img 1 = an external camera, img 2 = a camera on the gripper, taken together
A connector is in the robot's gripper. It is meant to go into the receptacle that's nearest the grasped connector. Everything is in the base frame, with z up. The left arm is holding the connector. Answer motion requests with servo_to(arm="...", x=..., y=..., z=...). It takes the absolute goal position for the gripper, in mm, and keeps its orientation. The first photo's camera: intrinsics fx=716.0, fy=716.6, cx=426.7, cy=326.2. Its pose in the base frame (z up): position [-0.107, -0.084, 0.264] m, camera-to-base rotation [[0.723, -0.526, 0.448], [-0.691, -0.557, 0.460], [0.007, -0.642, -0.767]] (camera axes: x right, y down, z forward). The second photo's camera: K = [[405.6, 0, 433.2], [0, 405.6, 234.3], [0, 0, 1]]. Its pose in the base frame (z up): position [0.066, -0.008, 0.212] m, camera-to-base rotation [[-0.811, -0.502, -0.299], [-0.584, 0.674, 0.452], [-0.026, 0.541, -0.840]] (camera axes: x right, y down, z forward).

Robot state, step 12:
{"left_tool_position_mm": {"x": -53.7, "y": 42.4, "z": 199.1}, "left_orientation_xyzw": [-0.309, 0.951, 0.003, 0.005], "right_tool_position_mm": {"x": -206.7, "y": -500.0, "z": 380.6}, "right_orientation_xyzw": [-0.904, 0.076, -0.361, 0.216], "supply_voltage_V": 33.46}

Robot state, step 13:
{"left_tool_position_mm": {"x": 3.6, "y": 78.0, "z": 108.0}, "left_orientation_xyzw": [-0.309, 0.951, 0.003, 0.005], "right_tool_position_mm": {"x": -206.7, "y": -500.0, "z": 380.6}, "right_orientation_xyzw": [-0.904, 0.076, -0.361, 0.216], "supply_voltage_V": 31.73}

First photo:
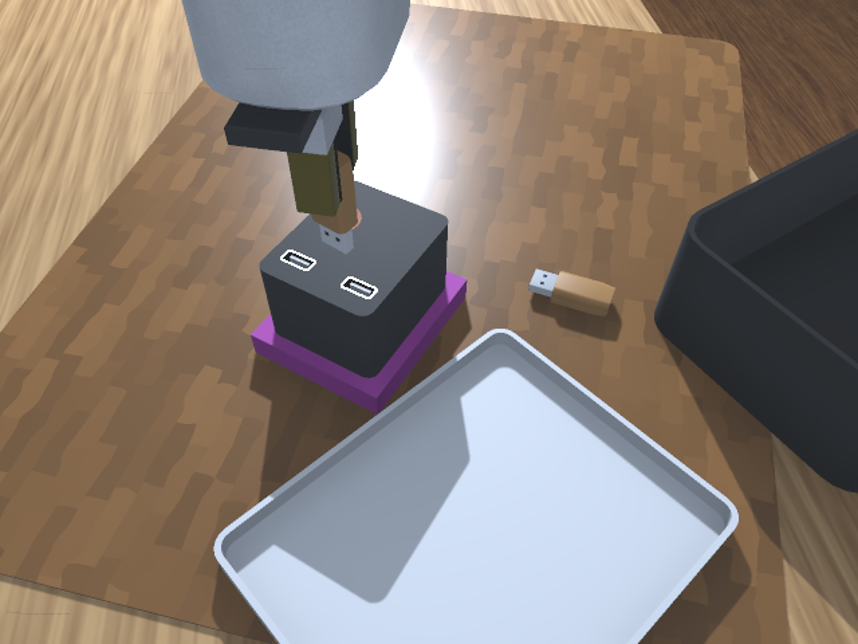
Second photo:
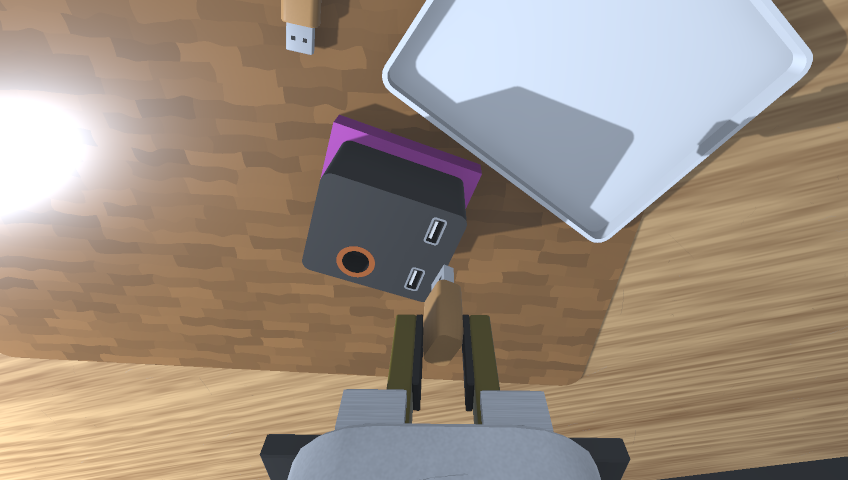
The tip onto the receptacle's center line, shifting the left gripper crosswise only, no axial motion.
servo_to(arm="left", x=9.7, y=75.7, z=108.0)
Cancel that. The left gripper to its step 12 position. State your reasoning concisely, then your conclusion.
Now at {"x": 3.6, "y": 78.0, "z": 108.0}
Move by {"x": -57.3, "y": -35.6, "z": 91.1}
x: 3.6 - 57.3 = -53.7
y: 78.0 - 35.6 = 42.4
z: 108.0 + 91.1 = 199.1
Answer: servo_to(arm="left", x=-53.7, y=42.4, z=199.1)
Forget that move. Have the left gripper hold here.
servo_to(arm="left", x=3.6, y=78.0, z=108.0)
